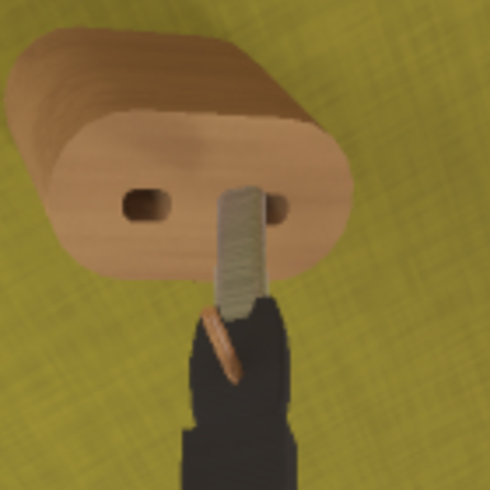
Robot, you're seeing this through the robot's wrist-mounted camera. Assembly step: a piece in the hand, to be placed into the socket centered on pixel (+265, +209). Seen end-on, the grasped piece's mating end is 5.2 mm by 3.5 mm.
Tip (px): (242, 199)
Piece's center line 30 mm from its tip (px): (240, 419)
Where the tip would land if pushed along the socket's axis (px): (232, 186)
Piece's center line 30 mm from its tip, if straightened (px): (333, 319)
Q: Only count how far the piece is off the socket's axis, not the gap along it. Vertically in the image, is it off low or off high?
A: High
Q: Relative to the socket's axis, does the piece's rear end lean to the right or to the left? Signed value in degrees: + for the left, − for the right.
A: 15.6
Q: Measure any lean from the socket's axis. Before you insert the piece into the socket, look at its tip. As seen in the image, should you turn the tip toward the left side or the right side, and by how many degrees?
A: The left side, 15.6 degrees
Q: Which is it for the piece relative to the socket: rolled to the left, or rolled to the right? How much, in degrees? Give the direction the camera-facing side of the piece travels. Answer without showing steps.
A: Left, 26.4 deg
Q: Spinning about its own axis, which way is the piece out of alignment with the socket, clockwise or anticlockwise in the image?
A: It's out anticlockwise.
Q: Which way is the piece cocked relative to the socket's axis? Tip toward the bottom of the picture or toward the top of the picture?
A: Up
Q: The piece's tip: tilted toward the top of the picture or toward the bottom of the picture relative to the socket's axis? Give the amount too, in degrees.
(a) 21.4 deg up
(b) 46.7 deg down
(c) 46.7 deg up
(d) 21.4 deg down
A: a
